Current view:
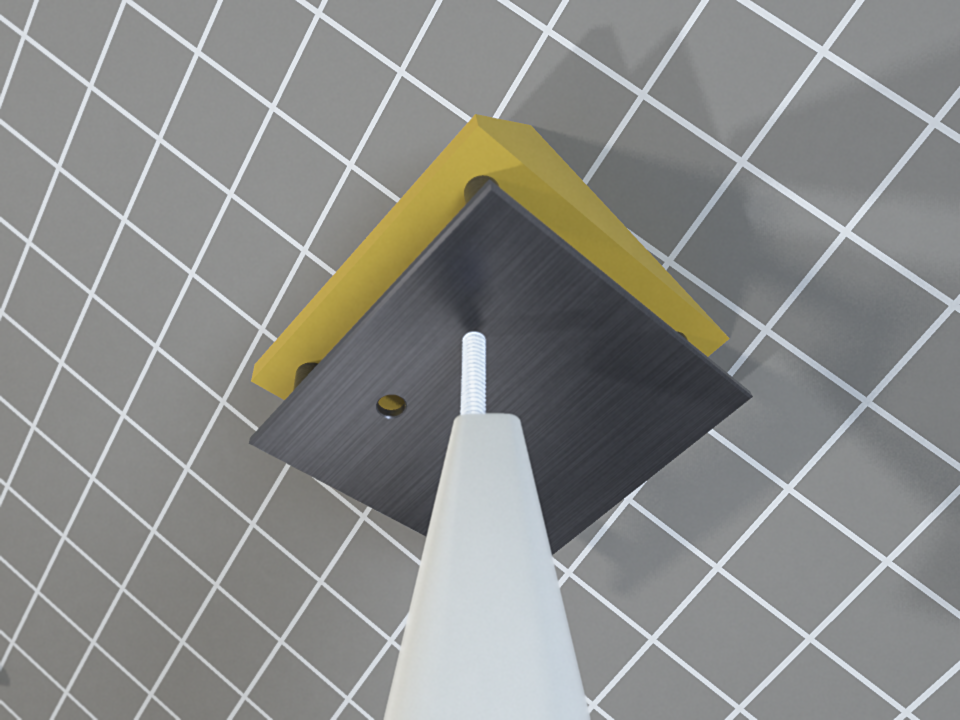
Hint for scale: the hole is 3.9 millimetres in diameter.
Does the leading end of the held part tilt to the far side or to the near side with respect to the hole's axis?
Near side
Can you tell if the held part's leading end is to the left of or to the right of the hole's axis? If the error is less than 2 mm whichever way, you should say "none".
Right
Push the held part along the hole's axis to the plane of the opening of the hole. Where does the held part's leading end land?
(472, 331)
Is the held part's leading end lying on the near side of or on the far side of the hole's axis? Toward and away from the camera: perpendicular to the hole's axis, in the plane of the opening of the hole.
Near side
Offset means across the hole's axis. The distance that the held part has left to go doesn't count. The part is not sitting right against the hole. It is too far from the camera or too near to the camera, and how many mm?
Too near to the camera, by 11.5 mm.
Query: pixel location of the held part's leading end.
(474, 339)
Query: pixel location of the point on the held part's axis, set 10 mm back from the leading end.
(473, 395)
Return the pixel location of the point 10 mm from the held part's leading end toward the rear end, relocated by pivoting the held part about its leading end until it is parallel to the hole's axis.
(481, 387)
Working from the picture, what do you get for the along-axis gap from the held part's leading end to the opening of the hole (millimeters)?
2.0 mm
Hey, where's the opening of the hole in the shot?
(391, 406)
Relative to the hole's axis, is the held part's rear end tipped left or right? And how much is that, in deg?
Left, 6 deg
